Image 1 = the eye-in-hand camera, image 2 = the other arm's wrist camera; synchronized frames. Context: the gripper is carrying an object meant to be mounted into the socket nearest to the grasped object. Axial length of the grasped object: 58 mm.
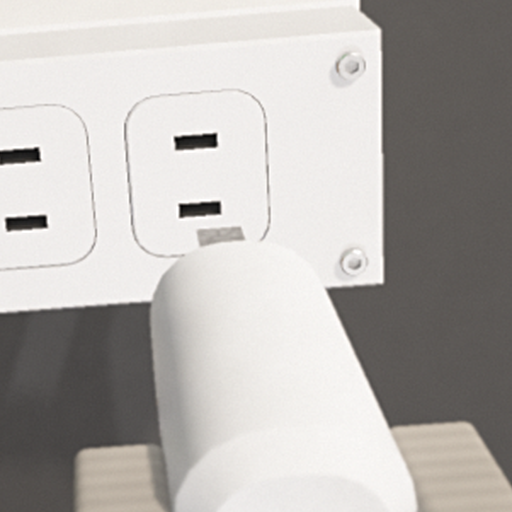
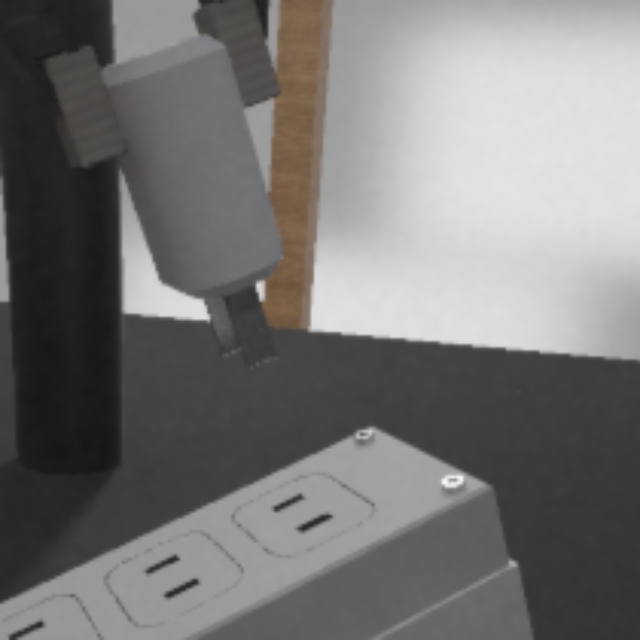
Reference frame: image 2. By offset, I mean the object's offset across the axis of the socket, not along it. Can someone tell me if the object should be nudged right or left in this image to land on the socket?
It should be nudged right.
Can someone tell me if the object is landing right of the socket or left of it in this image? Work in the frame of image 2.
It's landing left of it.
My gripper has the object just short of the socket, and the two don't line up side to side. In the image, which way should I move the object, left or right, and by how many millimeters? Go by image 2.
Right, 0.6 mm
